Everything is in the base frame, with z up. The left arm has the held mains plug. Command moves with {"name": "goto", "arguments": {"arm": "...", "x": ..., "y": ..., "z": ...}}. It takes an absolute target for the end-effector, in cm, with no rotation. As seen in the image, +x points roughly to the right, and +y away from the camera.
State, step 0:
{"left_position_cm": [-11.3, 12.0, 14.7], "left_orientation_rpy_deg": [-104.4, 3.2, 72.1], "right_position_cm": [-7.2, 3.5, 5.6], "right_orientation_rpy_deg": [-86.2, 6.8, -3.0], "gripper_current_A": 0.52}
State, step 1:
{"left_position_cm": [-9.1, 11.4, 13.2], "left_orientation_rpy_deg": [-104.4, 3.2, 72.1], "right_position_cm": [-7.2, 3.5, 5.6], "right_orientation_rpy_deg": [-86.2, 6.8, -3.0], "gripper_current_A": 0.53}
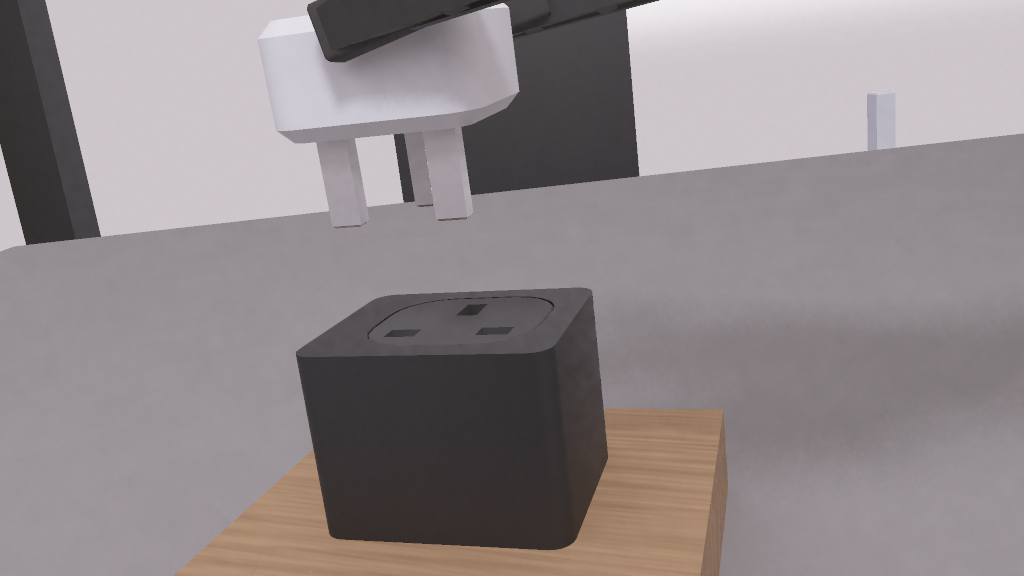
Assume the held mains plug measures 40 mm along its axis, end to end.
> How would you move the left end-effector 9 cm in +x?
{"name": "goto", "arguments": {"arm": "left", "x": -0.1, "y": 11.4, "z": 13.2}}
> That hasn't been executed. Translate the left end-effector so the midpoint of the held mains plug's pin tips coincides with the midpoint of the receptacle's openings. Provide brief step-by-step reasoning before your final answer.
Now at [-9.1, 11.4, 13.2]
Move by [0.5, 1.7, -2.9]
x: -9.1 + 0.5 = -8.6
y: 11.4 + 1.7 = 13.1
z: 13.2 - 2.9 = 10.3
Answer: {"name": "goto", "arguments": {"arm": "left", "x": -8.6, "y": 13.1, "z": 10.3}}
